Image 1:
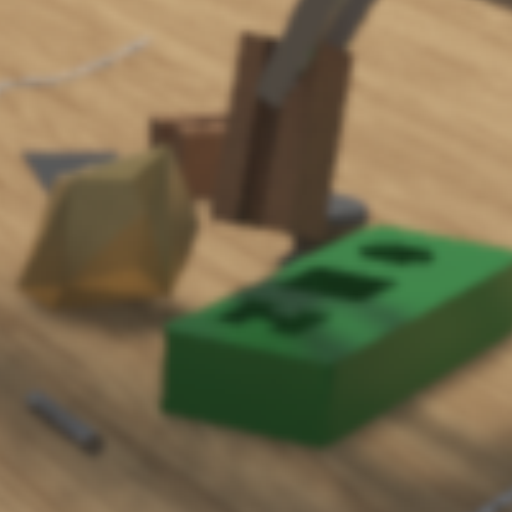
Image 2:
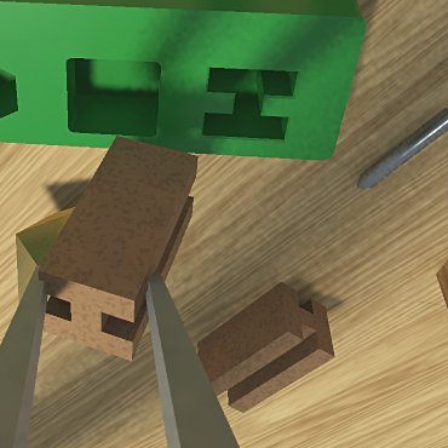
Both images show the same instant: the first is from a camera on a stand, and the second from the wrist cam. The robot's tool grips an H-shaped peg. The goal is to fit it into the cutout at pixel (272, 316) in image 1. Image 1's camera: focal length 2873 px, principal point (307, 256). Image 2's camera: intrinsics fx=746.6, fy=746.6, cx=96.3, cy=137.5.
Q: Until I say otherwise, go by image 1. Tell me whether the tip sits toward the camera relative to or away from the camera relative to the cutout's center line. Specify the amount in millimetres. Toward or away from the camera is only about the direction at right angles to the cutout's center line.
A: Away, 27.4 mm
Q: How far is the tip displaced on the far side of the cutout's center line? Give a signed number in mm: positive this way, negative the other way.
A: 27.4
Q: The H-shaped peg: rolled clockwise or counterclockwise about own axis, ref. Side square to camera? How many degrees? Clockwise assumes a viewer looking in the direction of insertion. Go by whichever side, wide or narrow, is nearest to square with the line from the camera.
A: Can't tell exactly from this view: probably between 49° clockwise and 21° clockwise. A closer look or another angle would help.
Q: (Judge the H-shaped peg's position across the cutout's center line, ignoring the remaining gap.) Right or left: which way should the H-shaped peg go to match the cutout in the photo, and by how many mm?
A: Right, 2.9 mm
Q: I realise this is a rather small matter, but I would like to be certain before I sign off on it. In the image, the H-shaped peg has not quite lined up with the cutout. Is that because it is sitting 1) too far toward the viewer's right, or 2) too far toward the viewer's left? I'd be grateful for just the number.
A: 2
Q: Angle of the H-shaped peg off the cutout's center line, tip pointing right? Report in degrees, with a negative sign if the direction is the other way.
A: -6
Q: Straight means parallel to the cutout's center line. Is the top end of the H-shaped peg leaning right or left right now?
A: Right
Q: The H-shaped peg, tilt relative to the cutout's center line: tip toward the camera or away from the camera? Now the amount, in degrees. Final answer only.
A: Toward, 16°
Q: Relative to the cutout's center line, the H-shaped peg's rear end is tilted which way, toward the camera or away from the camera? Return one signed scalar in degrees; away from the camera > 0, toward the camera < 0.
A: 16
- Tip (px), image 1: (266, 231)
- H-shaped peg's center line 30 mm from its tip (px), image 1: (286, 111)
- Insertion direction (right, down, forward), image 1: [-0.07, 0.96, 0.27]
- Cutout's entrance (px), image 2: (248, 105)
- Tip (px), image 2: (155, 176)
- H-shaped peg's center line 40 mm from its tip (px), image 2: (98, 291)
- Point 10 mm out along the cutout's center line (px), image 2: (251, 129)
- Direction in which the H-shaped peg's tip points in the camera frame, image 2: [0.37, -0.61, 0.70]
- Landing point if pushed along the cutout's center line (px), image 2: (156, 144)
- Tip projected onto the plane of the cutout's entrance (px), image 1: (263, 284)
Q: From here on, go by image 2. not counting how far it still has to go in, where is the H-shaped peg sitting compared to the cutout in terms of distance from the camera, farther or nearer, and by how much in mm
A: farther, 12.0 mm
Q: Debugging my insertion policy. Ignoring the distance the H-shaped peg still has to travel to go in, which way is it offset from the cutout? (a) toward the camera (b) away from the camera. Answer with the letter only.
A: b
